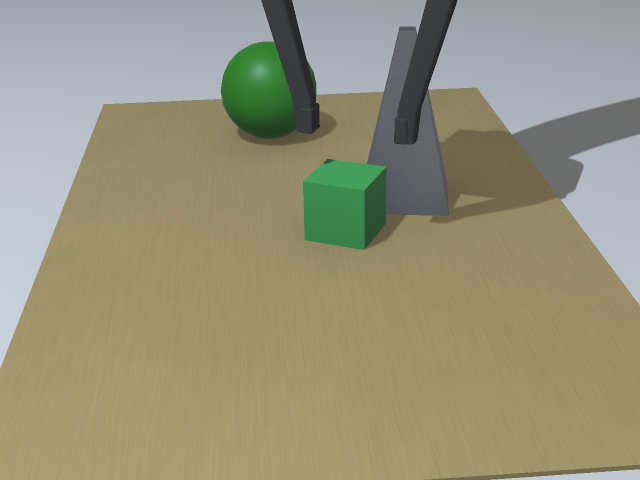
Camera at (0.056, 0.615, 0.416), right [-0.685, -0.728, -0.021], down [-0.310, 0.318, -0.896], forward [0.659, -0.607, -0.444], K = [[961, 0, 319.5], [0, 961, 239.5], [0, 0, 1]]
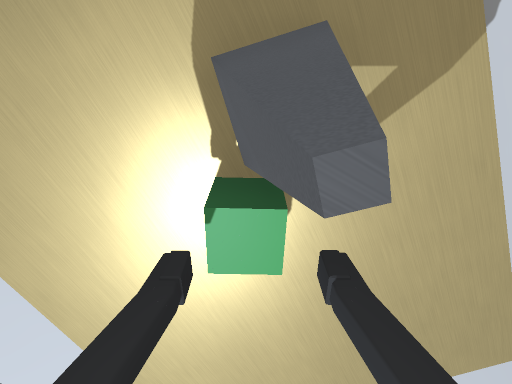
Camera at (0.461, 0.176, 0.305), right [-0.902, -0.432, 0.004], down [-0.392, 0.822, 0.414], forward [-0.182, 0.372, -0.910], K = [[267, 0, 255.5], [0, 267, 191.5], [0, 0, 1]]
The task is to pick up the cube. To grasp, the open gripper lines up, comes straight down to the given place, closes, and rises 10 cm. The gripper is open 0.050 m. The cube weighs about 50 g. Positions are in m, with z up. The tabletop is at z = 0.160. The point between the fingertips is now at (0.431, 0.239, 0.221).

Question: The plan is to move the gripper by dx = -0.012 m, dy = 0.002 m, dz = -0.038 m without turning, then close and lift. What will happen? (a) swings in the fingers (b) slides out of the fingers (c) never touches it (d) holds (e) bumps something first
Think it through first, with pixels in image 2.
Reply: Open fingertips: (226, 226) and (319, 226)
Their height above the table: 0.023 m
Way in: a finger hits the cube at (209, 252).
Answer: e
